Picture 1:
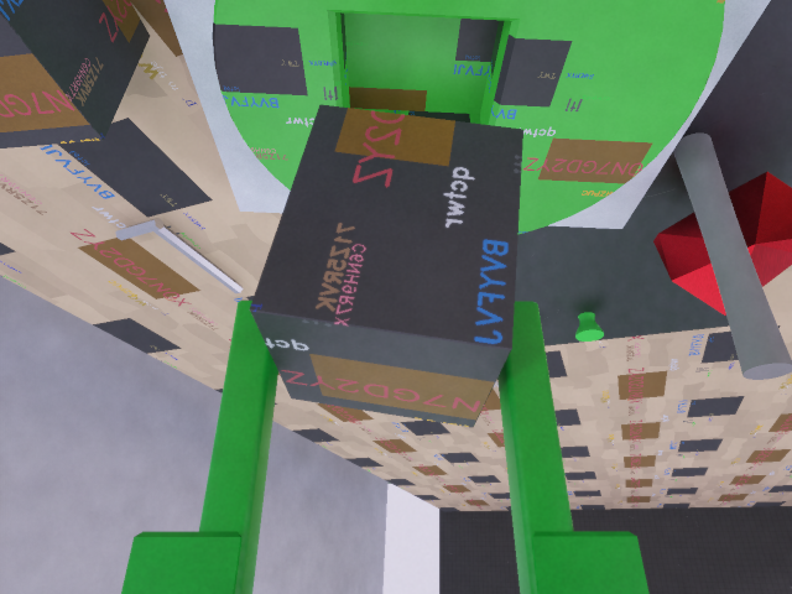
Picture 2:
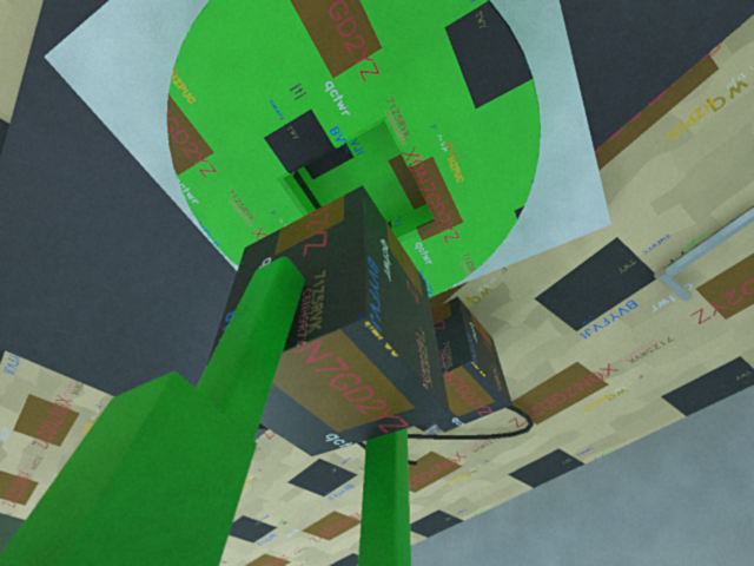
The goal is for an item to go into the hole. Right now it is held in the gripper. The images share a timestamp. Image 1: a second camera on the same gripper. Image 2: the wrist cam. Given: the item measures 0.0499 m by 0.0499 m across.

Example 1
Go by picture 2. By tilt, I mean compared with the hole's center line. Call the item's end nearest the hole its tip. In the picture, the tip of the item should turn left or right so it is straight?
right

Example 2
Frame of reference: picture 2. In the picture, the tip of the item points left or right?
left

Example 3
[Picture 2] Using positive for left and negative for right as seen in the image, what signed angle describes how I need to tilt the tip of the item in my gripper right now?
-4°

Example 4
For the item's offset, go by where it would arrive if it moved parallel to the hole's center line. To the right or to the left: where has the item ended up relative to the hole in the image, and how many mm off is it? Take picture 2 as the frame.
To the left, 5.6 mm

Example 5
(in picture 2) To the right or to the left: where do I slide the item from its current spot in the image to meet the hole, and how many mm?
To the right, 5.6 mm

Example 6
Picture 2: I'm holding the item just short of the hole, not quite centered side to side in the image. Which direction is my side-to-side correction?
Rightward.

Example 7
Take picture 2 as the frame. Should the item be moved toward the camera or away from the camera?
toward the camera

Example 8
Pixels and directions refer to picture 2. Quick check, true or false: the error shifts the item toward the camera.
False

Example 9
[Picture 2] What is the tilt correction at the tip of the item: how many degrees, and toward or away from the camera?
6° away from the camera
